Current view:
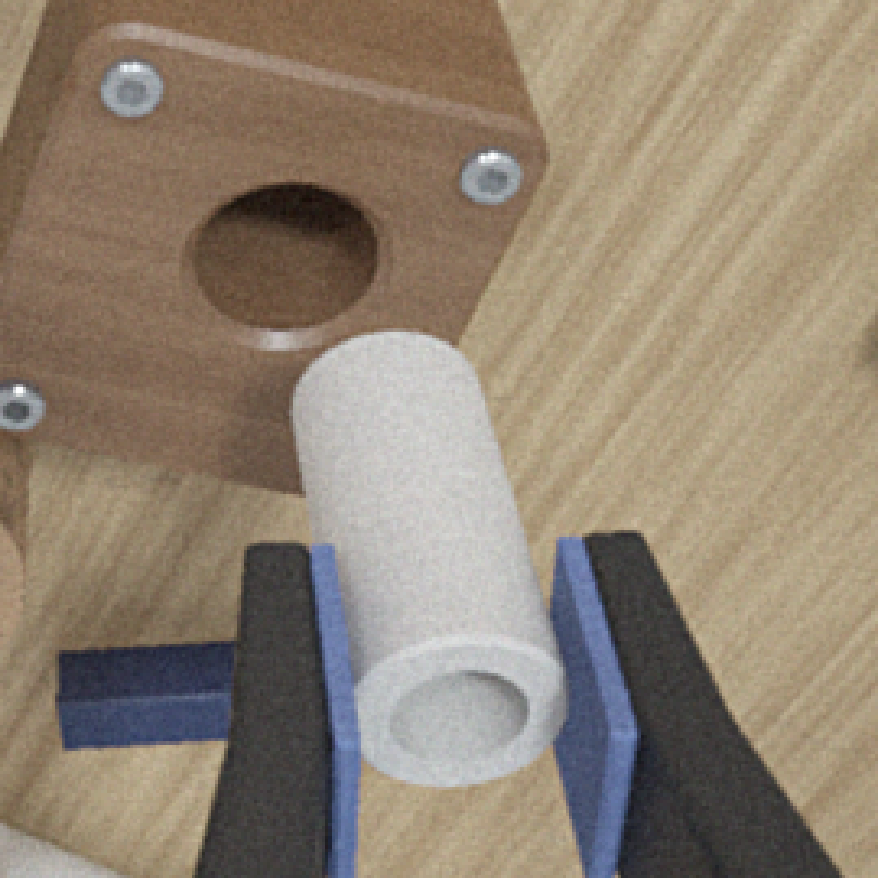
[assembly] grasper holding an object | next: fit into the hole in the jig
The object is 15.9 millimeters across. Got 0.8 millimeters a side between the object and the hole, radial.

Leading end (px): [385, 404]
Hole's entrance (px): [287, 268]
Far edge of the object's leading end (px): [395, 472]
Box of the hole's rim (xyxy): [193, 192, 380, 339]
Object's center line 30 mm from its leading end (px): [454, 696]
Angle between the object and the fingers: 2°

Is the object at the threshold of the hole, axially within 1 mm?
No
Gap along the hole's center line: 19.2 mm
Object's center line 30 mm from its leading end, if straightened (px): [440, 697]
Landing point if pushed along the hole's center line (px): [359, 262]
